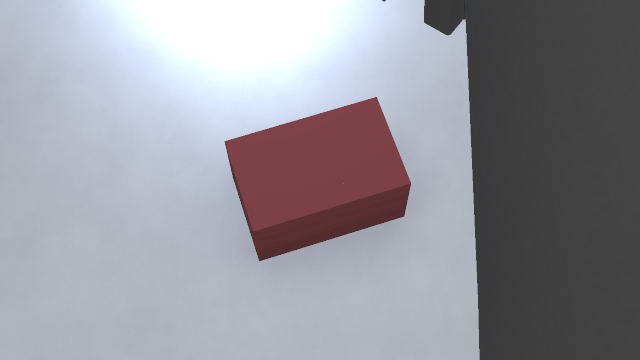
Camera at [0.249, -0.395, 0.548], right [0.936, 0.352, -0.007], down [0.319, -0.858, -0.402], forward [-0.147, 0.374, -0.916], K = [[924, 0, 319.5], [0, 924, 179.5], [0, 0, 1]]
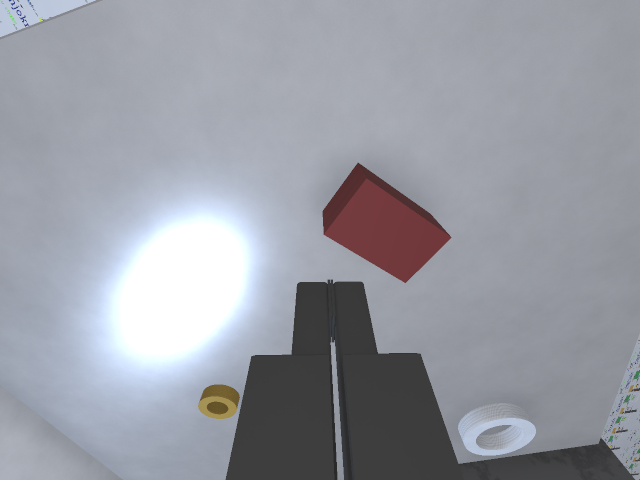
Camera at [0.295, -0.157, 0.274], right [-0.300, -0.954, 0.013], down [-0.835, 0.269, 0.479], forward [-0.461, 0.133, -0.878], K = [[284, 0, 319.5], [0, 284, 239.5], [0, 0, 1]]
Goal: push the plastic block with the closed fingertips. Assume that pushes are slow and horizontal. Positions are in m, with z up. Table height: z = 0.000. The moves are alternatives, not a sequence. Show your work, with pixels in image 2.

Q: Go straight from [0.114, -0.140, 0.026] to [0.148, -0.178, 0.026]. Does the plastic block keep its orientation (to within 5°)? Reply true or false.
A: Center of mass: [381, 223]
Path: [352, 274] to [381, 238]
Looking along the push, its line passes 0.010 m right of the center of mass.
Pushing on the right turns it counterclockwise.
Answer: false

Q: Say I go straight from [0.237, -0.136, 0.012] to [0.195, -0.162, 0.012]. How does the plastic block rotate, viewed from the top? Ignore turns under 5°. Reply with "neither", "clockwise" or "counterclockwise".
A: Center of mass: [381, 223]
Path: [312, 161] to [352, 195]
Looking along the push, its line passes 0.001 m right of the center of mass.
That leaves almost no lever to turn it.
Answer: neither

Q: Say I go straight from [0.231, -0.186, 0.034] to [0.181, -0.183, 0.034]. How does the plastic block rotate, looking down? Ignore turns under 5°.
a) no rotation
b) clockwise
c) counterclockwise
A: Center of mass: [381, 223]
Path: [372, 156] to [381, 210]
The line of the push goes through the center of mass.
The fingertip meets that side 48° from head-on, so it slides along it, and the force ends up right of the center of mass.
That turns it counterclockwise.
Answer: c

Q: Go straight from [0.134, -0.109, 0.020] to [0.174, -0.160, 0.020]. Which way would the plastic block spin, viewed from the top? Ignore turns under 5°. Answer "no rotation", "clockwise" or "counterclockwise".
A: Center of mass: [381, 223]
Path: [319, 263] to [356, 217]
Looking along the push, its line passes 0.022 m left of the center of mass.
Pushing on the left turns it clockwise.
Answer: clockwise

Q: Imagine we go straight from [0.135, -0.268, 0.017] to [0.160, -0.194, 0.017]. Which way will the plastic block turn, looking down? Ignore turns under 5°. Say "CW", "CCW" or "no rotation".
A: Center of mass: [381, 223]
Path: [470, 220] to [392, 219]
The line of the push goes through the center of mass.
That leaves almost no lever to turn it.
Answer: no rotation
